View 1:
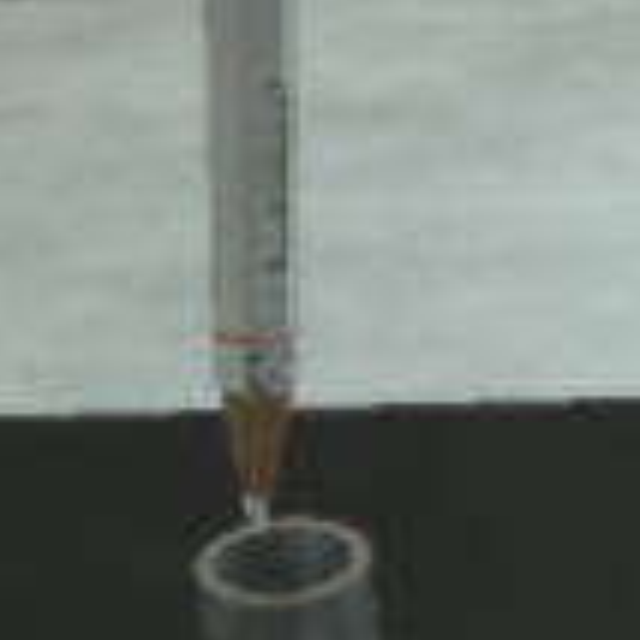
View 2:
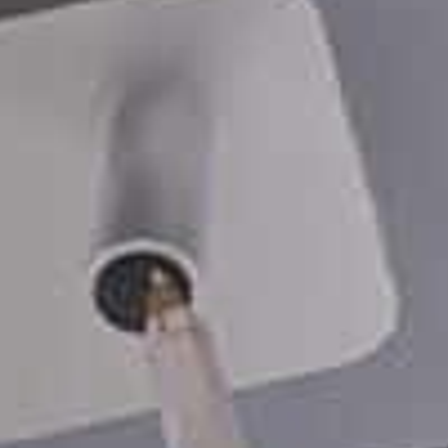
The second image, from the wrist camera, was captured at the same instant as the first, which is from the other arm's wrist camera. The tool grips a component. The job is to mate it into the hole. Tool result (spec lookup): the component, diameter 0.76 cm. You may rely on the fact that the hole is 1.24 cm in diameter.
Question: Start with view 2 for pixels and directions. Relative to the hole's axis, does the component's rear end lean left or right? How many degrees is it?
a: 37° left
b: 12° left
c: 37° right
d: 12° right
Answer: d
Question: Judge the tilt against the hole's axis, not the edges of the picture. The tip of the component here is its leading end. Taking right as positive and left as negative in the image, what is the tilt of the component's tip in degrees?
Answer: -12°
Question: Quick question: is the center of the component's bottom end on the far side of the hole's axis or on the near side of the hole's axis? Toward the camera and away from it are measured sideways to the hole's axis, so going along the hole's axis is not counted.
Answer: Near side
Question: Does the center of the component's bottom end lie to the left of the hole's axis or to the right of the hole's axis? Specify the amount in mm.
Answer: 1.4 mm right
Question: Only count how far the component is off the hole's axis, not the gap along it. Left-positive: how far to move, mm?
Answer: 1.4 mm
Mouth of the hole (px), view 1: (283, 559)
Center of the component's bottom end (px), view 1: (258, 531)
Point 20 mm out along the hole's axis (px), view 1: (256, 350)
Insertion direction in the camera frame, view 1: [0.02, 0.84, 0.54]
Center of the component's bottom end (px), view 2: (157, 274)
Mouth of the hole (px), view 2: (143, 293)
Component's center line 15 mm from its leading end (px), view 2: (176, 342)
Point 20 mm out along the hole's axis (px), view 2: (130, 389)
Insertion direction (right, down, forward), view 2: [-0.11, -0.45, 0.89]
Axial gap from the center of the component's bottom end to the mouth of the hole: 1.2 mm
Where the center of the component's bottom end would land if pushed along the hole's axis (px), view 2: (157, 268)
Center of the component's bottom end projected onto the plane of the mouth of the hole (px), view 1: (259, 543)
